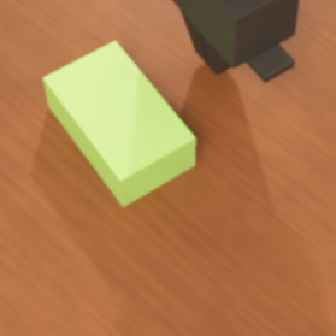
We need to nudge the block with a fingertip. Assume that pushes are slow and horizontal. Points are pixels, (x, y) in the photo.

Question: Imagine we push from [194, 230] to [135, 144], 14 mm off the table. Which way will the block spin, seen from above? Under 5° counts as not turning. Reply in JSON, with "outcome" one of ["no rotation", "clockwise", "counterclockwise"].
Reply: {"outcome": "no rotation"}
